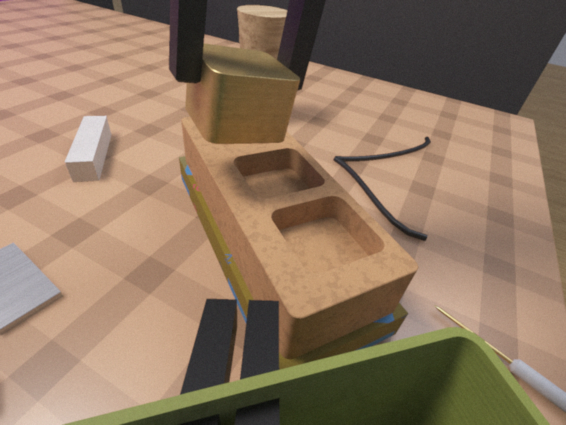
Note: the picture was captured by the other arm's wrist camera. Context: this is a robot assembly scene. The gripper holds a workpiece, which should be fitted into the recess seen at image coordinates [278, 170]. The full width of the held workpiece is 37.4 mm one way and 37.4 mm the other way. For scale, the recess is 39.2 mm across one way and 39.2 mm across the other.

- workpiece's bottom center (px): (234, 123)
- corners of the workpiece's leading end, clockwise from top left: (182, 104), (255, 107), (288, 143), (207, 144)
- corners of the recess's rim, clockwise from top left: (230, 157), (293, 146), (329, 184), (259, 200)
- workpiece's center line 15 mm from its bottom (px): (239, 91)
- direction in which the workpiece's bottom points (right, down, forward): [-0.23, 0.77, 0.60]
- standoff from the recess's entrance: 27.1 mm
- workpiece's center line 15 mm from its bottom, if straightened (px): (234, 91)
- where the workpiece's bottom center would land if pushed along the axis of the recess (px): (234, 172)
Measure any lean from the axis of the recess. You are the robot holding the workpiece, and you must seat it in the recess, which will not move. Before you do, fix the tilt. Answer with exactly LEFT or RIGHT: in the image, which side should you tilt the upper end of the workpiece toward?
LEFT
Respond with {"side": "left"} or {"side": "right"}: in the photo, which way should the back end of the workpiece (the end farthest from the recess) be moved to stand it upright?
{"side": "left"}
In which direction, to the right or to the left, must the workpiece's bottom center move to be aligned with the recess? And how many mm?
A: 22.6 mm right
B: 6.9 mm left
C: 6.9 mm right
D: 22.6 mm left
A
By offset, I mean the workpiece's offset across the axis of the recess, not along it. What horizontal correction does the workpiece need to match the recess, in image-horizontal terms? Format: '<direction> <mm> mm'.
right 22.6 mm
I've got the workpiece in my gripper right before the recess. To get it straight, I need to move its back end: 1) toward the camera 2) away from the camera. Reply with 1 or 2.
1
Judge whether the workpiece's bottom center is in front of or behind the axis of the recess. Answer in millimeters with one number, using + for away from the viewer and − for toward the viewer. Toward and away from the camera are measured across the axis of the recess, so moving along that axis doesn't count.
-4.5
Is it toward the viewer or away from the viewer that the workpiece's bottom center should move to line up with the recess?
away
